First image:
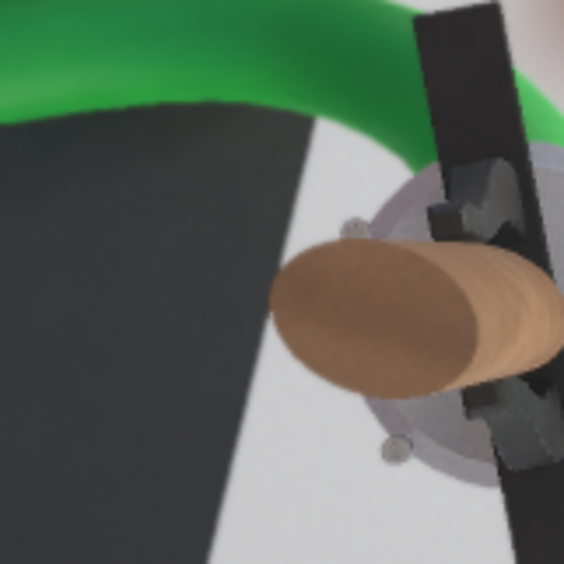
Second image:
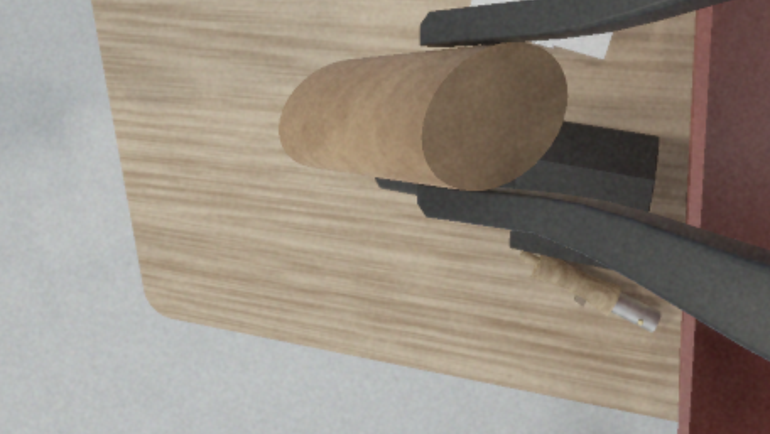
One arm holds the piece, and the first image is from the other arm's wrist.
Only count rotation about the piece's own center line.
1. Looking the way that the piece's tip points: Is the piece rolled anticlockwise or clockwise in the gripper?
Anticlockwise

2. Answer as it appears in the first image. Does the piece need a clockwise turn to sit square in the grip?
No

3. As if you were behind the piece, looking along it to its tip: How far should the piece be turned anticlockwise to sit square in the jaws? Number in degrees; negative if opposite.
-27

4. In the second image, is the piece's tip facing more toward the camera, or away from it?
Away
